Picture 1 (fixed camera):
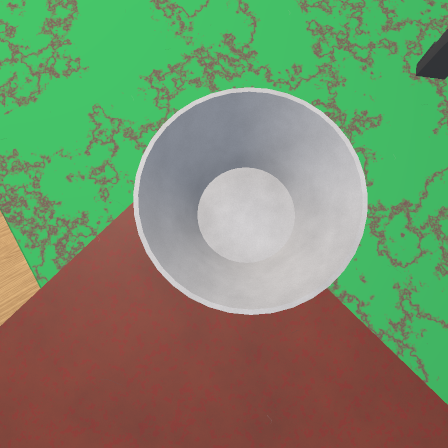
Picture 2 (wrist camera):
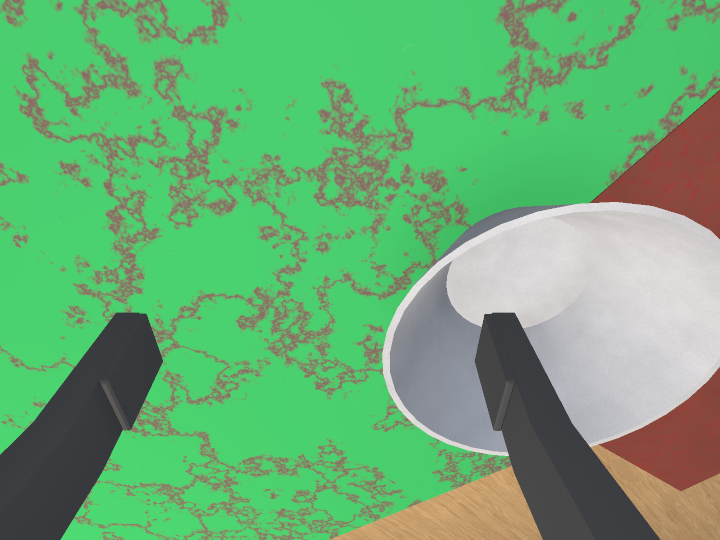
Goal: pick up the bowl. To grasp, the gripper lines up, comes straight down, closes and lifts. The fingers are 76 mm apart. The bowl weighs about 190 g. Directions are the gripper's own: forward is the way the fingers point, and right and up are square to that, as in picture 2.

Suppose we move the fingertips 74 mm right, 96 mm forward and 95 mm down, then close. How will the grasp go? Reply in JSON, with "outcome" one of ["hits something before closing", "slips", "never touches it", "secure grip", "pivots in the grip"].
{"outcome": "hits something before closing"}
